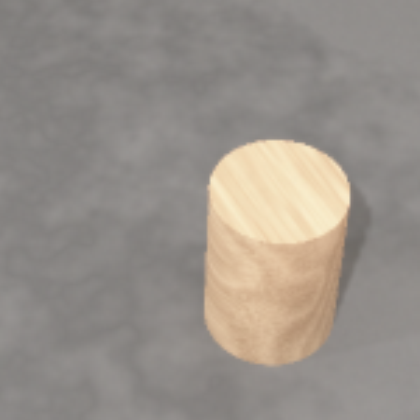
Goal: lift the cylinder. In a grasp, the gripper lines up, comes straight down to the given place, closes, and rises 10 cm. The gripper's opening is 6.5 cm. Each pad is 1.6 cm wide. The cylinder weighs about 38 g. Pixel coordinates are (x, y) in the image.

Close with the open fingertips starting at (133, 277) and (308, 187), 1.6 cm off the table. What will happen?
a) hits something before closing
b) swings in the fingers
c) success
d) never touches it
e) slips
e
